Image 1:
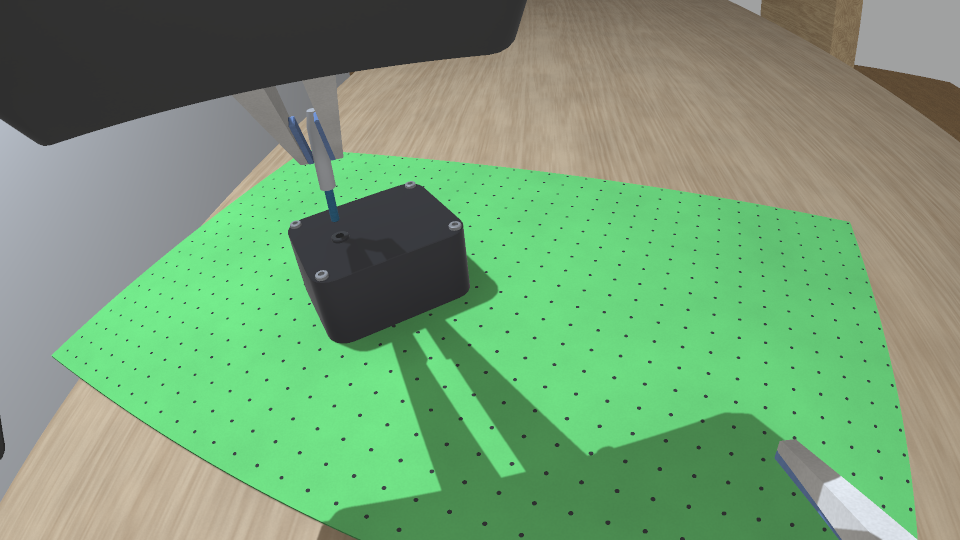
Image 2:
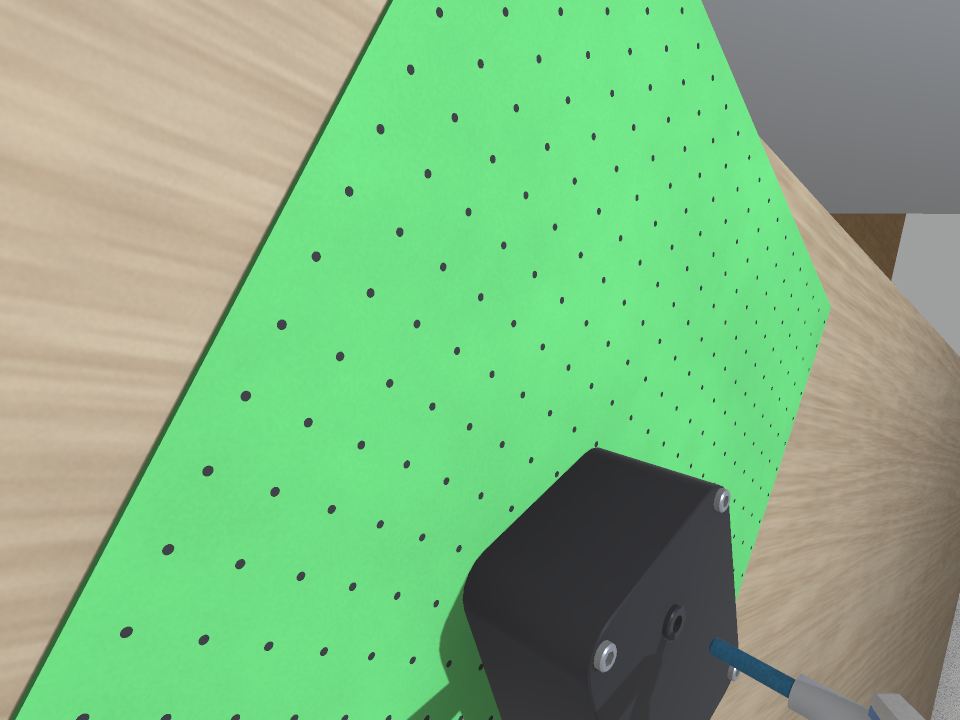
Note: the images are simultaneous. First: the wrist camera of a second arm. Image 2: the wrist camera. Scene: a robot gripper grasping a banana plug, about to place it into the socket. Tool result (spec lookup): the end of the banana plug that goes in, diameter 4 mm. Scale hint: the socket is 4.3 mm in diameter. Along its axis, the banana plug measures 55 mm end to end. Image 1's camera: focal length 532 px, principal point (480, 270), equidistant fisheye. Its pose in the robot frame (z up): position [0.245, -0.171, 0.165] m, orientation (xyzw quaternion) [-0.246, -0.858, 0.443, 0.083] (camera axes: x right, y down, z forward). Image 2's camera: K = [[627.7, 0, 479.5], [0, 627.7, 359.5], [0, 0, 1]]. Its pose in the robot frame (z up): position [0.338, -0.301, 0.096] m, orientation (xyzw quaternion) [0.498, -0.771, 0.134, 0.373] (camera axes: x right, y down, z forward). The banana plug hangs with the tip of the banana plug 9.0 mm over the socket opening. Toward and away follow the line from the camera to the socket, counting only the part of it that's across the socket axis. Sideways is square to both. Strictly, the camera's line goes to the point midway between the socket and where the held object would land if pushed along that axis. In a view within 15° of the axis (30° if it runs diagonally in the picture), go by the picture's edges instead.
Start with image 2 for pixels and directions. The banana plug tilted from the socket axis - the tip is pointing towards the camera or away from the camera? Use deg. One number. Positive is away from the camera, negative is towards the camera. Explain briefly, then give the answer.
Tip at (712, 644)
20 mm back along its center line: (805, 696)
If it were straight, that would be at (807, 692)
The difference has a component of 0.5 px towards the camera
At about 1.11 px/mm, that's 0.5 / 1.11 = 0.5 mm
Its rear end leans asin(0.5 / 20) = 1° that way, so its tip points away from the camera
=> 1
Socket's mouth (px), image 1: (339, 235)
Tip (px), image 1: (335, 220)
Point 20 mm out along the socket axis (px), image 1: (330, 198)
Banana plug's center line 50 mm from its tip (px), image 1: (314, 120)
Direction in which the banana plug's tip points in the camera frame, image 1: [0.04, 0.78, 0.63]
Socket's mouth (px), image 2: (677, 624)
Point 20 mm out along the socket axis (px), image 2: (764, 666)
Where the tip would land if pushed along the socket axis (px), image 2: (674, 626)
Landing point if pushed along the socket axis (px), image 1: (339, 236)
